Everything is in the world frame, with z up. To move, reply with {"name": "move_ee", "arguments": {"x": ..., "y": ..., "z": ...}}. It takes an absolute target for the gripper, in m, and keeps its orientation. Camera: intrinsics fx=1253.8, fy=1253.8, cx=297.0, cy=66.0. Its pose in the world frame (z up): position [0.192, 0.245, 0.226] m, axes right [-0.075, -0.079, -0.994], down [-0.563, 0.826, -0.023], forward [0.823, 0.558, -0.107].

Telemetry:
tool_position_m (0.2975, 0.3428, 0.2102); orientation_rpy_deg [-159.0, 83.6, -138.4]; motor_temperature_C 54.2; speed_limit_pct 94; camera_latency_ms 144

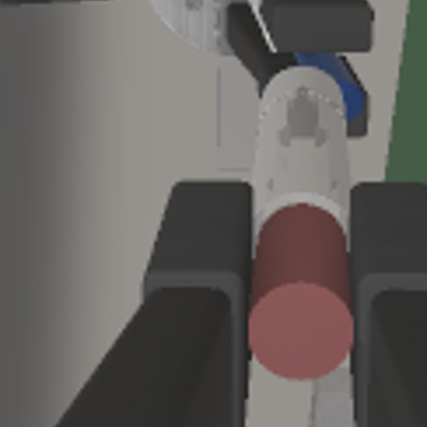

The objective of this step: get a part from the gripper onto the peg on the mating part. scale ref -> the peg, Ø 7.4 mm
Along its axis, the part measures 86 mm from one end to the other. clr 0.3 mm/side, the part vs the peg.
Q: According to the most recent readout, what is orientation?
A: [-159.0, 83.6, -138.4]
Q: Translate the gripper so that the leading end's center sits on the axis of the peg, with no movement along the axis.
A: {"name": "move_ee", "arguments": {"x": 0.2973, "y": 0.3442, "z": 0.2021}}
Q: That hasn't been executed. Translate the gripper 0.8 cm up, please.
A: {"name": "move_ee", "arguments": {"x": 0.2975, "y": 0.3428, "z": 0.2182}}
